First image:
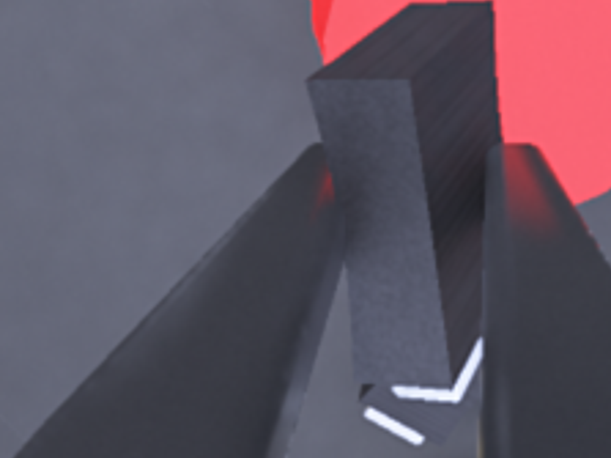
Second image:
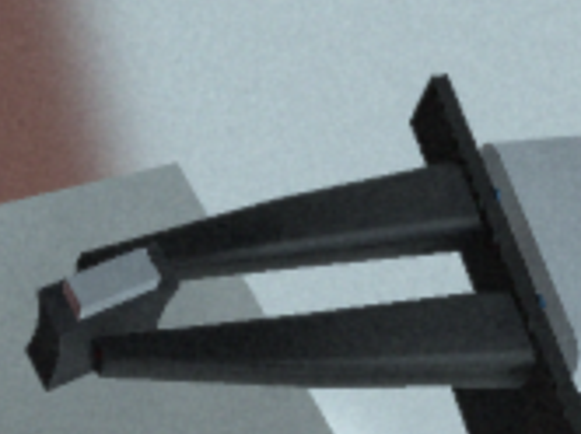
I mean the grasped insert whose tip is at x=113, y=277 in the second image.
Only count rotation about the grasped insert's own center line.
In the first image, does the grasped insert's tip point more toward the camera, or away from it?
away
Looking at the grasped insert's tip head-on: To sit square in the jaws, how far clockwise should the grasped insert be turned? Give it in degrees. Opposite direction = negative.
17
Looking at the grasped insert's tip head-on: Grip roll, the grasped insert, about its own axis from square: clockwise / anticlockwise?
anticlockwise
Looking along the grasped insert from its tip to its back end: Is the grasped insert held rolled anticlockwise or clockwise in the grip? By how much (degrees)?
anticlockwise, 17 deg
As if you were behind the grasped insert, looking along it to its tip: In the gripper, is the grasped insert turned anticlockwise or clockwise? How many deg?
clockwise, 17 deg
